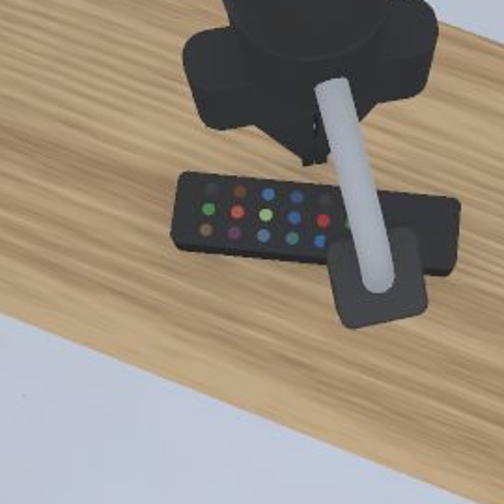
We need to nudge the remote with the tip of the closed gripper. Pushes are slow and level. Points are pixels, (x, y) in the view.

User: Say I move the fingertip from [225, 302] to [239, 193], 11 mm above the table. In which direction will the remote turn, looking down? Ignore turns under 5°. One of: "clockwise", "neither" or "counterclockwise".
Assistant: clockwise
